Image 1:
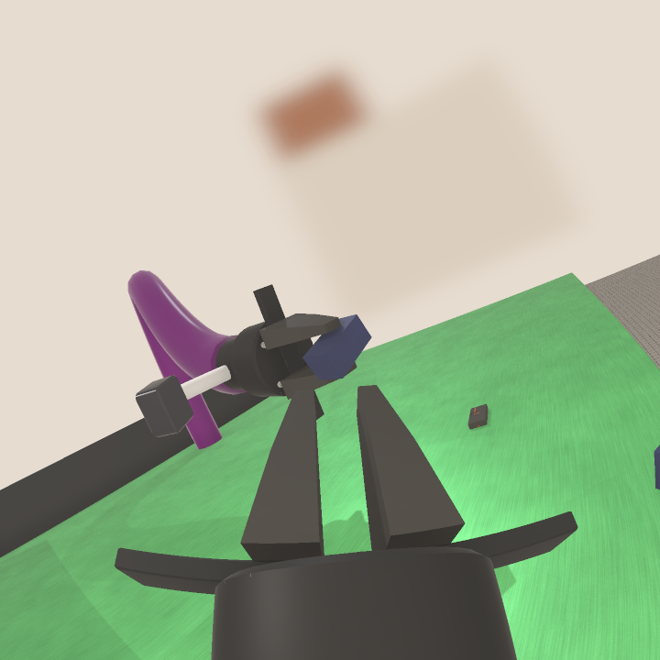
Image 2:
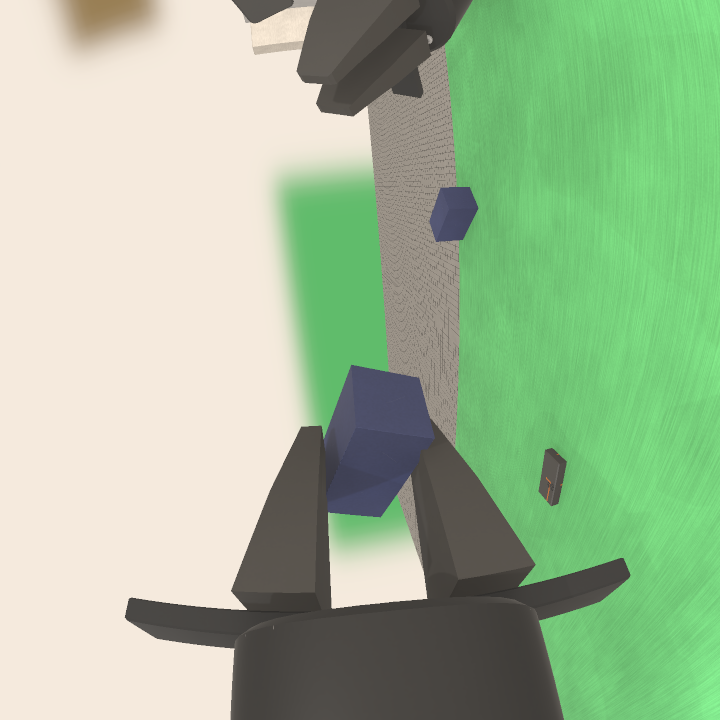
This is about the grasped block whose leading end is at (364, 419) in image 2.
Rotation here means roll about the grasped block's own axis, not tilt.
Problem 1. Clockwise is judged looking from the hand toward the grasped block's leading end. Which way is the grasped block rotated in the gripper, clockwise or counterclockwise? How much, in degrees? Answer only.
Clockwise, 18.3°
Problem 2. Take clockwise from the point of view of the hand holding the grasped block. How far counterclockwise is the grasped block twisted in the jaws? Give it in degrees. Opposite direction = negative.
-18.3
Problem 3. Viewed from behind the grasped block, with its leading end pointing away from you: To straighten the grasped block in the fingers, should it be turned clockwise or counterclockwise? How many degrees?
Counterclockwise, 18.3°
